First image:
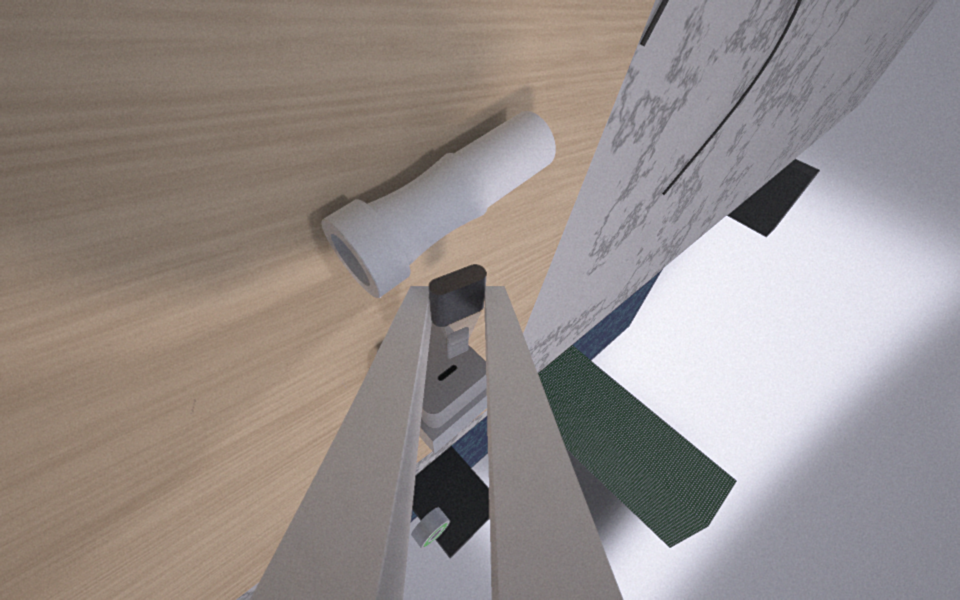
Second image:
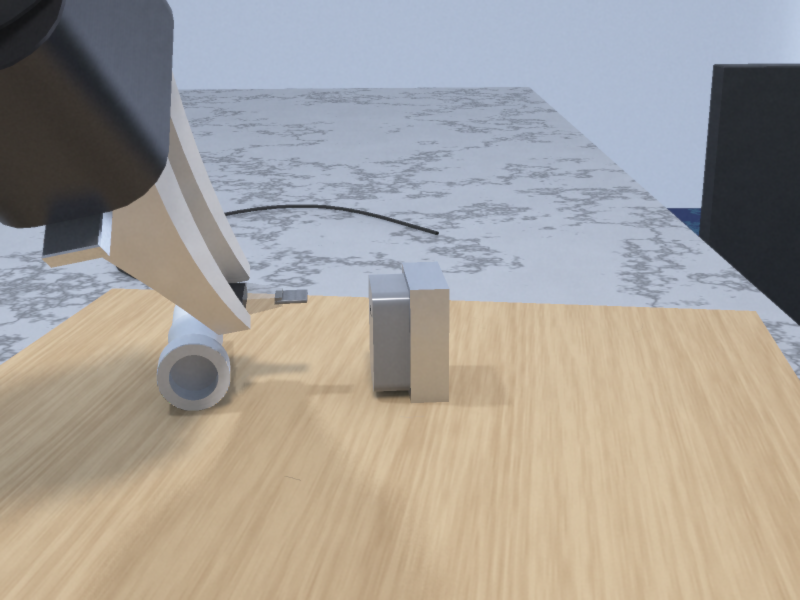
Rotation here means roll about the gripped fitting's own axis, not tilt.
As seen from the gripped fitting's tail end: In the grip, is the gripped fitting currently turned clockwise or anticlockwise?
Anticlockwise
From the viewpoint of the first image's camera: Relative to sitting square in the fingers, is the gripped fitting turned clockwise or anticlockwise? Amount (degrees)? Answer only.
30 deg anticlockwise
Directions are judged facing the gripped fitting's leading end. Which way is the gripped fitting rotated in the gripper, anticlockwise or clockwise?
Clockwise
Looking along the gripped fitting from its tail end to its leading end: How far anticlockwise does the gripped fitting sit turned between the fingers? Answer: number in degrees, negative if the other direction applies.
30
